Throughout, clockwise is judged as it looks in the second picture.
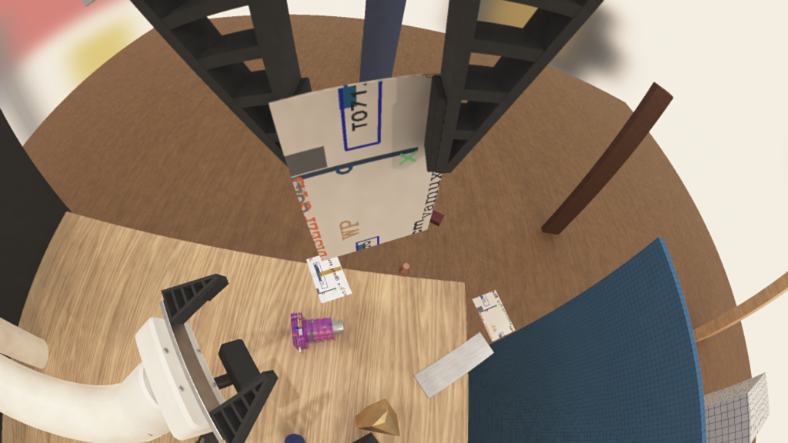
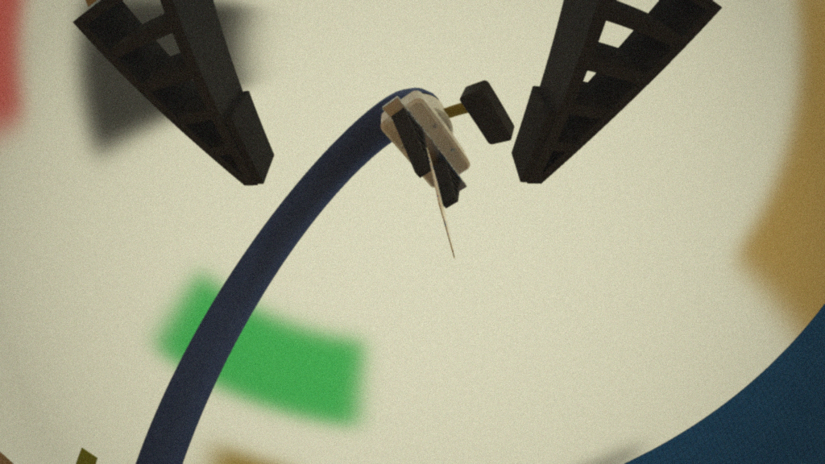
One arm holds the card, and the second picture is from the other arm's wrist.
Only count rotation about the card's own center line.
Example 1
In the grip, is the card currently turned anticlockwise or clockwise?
clockwise

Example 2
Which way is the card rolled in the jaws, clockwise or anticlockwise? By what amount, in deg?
20 degrees clockwise

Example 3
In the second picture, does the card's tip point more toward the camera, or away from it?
toward
